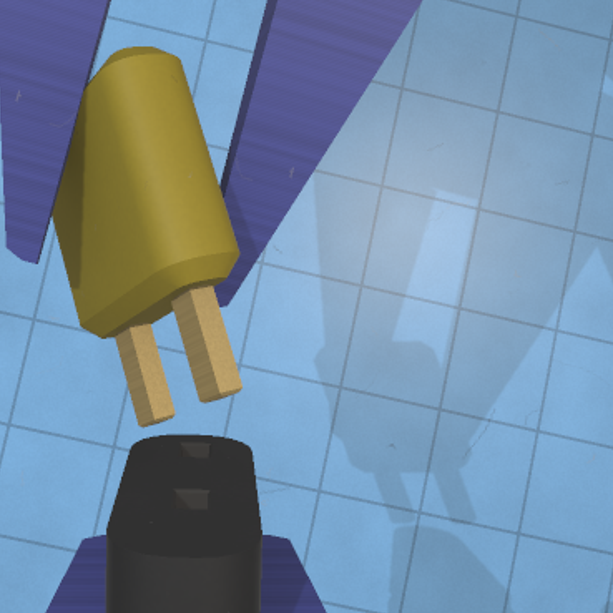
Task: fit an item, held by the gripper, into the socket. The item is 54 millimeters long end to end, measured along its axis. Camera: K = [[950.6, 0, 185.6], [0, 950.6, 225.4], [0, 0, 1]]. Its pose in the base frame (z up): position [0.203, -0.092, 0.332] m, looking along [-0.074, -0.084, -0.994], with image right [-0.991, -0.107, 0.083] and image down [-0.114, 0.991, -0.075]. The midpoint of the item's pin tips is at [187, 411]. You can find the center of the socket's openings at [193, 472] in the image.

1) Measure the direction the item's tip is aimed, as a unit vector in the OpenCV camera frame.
[0.27, 0.93, -0.23]

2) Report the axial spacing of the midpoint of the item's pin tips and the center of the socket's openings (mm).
7.5 mm

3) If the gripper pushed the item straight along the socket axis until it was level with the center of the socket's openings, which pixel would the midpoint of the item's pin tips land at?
[186, 458]

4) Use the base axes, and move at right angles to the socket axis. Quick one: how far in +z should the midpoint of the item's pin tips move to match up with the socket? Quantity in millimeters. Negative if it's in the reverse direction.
6.6

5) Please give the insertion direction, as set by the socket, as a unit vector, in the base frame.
[-0.10, 0.98, -0.15]

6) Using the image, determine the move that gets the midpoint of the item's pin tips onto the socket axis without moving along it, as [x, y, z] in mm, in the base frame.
[-0.5, 0.9, 6.6]

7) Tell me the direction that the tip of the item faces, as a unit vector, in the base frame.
[-0.36, 0.91, 0.18]

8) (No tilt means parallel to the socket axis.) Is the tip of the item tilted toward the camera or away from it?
toward

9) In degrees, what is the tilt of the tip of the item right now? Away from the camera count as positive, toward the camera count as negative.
-18.0°

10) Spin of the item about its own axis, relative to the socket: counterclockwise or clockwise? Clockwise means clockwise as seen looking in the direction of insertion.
counterclockwise

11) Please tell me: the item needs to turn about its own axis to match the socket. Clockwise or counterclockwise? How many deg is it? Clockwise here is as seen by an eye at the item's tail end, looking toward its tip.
clockwise, 32.1 degrees

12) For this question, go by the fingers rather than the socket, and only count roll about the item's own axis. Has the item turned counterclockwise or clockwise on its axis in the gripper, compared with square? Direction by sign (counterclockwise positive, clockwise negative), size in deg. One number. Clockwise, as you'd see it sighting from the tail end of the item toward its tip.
17.7

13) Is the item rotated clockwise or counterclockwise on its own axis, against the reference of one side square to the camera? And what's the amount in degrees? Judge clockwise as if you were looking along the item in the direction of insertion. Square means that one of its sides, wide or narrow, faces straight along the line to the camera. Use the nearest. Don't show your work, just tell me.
counterclockwise, 28.8 degrees

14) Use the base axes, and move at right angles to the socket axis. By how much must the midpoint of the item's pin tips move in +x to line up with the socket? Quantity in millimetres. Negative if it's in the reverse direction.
-0.5

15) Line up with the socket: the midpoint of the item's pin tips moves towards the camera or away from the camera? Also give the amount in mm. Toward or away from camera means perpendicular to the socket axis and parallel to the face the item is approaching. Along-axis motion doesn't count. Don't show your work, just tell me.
towards, 6.6 mm

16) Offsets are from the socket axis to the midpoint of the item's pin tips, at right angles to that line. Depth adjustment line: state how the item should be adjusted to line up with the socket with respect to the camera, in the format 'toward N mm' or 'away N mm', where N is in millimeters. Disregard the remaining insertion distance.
toward 6.6 mm
